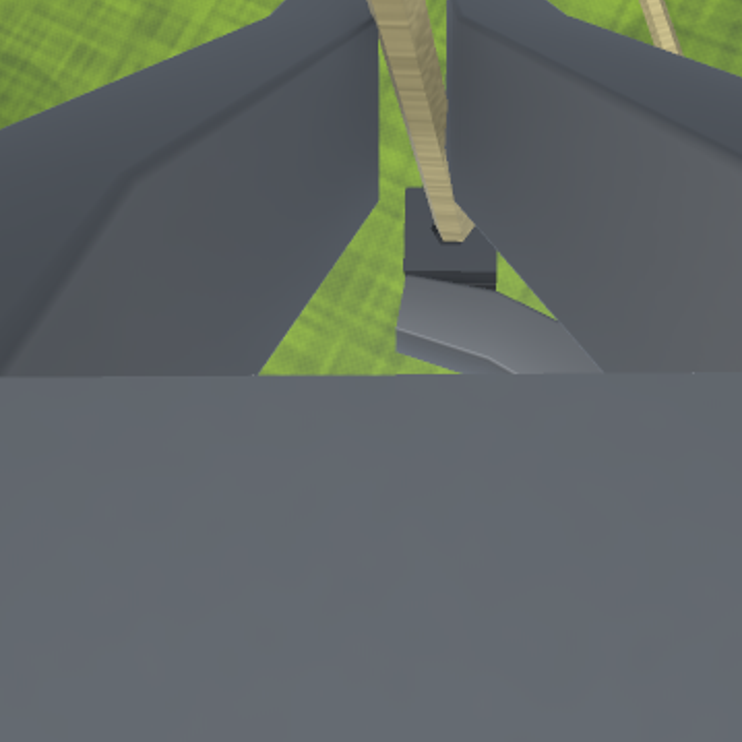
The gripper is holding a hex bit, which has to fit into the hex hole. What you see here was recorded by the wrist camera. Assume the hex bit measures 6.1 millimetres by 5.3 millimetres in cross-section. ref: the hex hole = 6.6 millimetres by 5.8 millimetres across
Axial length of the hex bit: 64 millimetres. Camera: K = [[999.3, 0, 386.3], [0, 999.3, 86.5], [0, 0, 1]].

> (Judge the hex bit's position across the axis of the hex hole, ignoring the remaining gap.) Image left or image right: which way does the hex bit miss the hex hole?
Image right
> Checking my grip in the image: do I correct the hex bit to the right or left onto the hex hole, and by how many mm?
Left, 0.8 mm
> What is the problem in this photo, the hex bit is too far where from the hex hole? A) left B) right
B
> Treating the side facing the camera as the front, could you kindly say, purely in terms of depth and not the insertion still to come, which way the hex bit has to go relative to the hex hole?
Toward the back
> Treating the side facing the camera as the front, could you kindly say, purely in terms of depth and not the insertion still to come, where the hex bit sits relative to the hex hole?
In front of it
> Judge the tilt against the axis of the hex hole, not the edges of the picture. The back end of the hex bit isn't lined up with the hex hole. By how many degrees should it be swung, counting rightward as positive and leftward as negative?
+4°
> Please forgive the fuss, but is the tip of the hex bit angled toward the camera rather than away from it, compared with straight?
Yes
